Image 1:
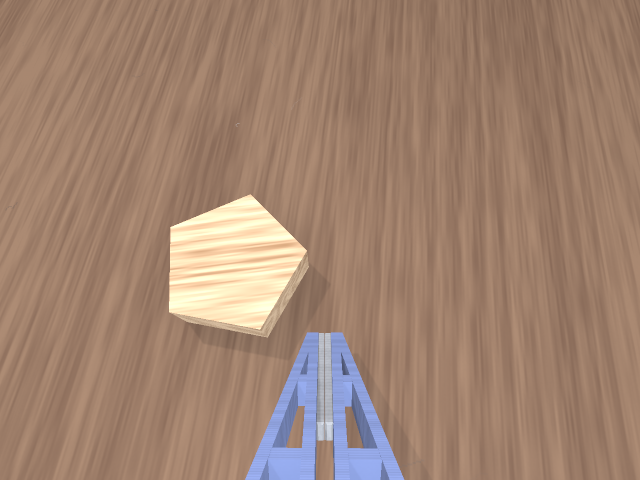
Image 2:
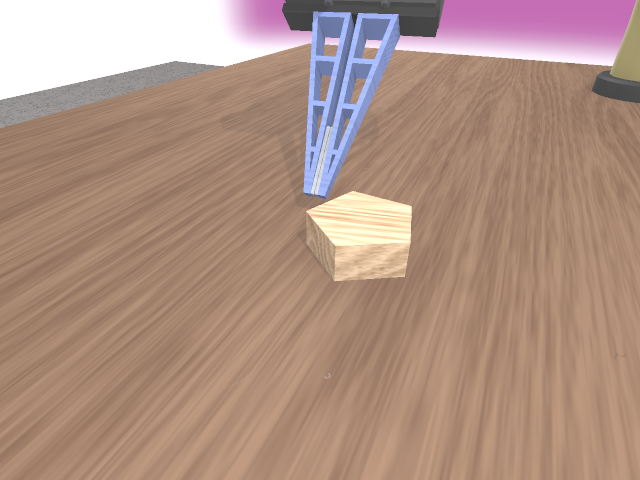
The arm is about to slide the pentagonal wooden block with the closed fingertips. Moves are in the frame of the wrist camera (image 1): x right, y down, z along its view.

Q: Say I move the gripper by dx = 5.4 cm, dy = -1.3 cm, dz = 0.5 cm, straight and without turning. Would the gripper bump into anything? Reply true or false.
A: false

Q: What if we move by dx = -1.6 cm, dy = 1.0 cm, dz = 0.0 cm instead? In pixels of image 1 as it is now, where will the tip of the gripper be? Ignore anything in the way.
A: (282, 366)
